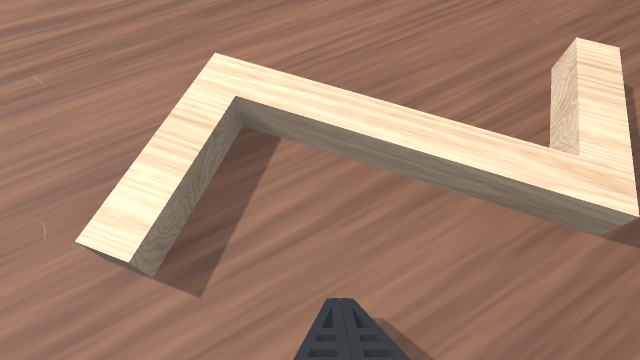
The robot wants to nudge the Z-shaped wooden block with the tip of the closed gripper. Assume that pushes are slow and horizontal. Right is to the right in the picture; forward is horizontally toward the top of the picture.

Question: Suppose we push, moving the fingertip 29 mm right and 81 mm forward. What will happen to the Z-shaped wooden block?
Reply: It slides along with almost no turn.

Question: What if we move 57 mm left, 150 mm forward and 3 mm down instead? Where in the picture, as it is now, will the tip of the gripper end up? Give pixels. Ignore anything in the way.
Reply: (222, 9)
